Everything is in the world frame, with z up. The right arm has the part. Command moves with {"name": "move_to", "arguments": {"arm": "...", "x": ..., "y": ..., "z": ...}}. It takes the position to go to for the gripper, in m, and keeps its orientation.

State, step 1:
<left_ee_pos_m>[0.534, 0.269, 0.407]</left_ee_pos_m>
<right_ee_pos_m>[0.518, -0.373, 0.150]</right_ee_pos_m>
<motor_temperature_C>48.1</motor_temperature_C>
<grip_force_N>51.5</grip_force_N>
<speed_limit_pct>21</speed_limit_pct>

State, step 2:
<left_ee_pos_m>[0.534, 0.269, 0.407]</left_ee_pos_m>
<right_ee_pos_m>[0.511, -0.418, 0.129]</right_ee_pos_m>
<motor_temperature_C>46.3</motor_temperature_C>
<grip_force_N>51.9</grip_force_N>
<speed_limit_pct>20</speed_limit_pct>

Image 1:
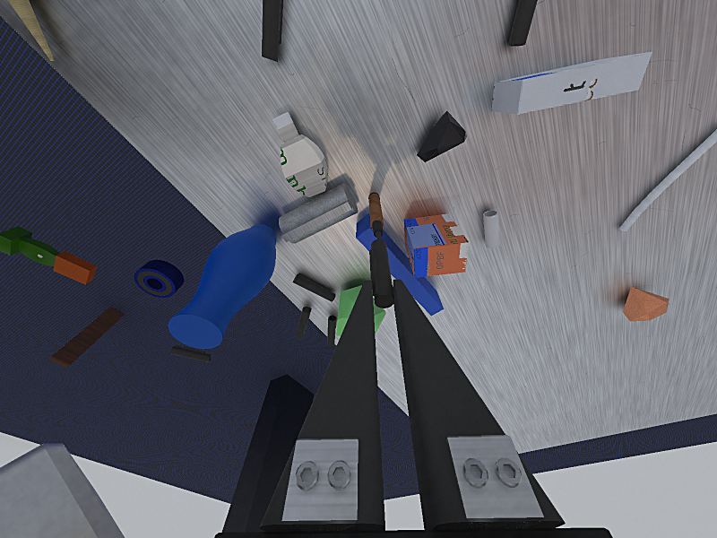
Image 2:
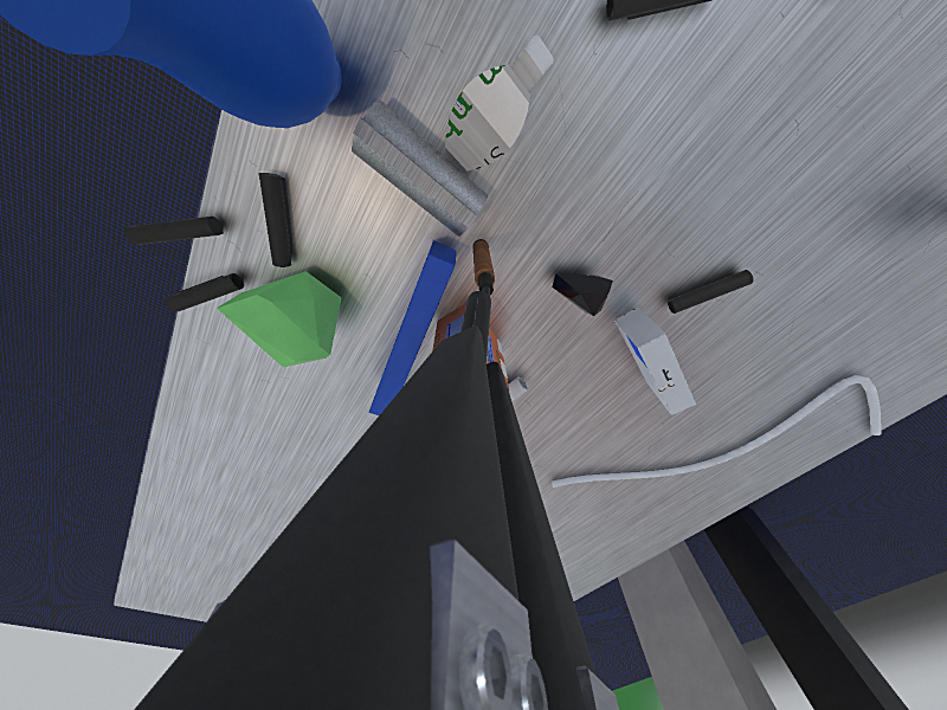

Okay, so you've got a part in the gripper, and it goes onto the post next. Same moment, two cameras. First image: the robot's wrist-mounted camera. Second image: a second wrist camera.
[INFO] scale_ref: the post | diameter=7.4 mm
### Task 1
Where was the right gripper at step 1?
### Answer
[0.518, -0.373, 0.150]
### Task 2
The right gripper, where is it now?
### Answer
[0.511, -0.418, 0.129]
